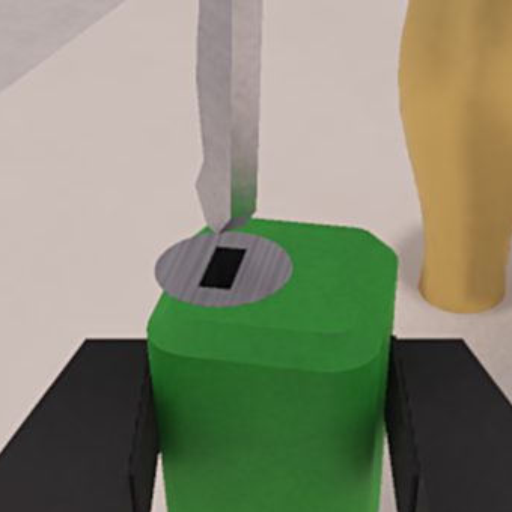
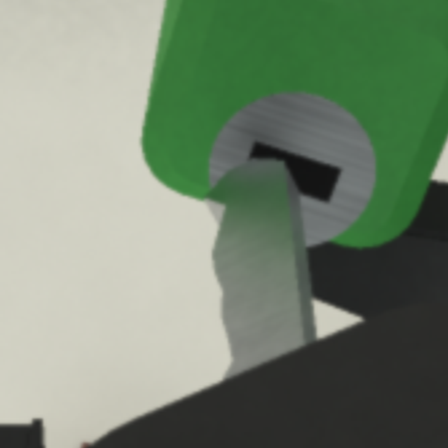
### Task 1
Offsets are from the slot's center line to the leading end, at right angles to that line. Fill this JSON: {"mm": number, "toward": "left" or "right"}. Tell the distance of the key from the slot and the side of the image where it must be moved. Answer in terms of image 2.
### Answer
{"mm": 3.3, "toward": "right"}

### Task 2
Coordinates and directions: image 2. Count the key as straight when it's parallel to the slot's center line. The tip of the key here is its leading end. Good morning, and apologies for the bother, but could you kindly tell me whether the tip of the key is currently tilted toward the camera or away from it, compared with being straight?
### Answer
Away

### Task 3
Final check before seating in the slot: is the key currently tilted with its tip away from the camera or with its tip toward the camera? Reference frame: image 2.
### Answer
It is tilted with its tip 3° away from the camera.

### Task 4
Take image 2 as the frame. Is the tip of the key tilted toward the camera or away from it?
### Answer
away

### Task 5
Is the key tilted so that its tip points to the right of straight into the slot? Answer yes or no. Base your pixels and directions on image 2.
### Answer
no

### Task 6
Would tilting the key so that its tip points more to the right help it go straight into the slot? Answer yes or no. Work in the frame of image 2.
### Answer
yes

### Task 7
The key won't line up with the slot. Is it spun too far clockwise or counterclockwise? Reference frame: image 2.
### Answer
It's spun 43° too far counterclockwise.

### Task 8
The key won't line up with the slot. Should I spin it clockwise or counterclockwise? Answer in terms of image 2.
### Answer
Spin it 43° clockwise.

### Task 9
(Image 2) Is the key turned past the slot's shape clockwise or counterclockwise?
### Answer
counterclockwise
